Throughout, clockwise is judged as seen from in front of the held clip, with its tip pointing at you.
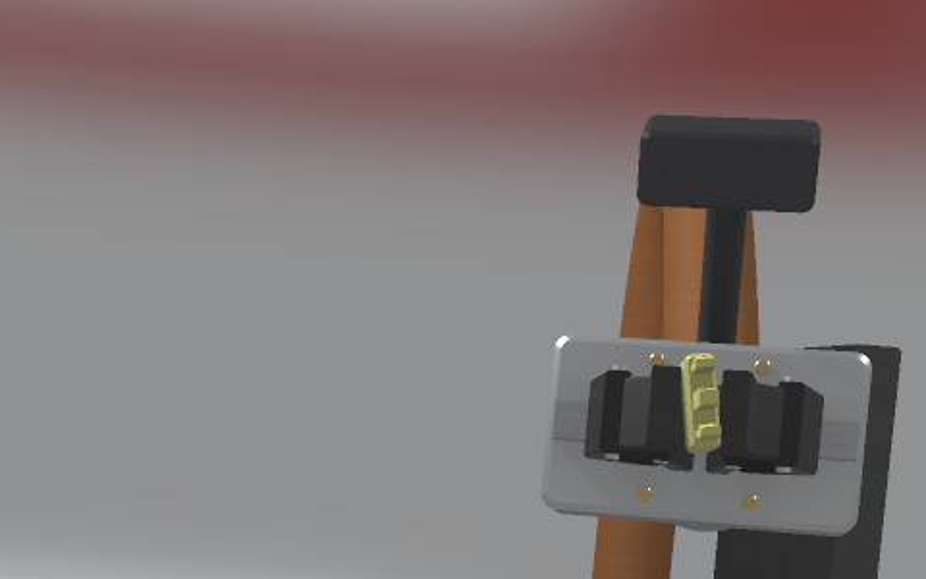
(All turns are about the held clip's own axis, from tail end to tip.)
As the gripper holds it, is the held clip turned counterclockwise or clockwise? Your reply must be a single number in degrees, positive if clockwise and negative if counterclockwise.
-9
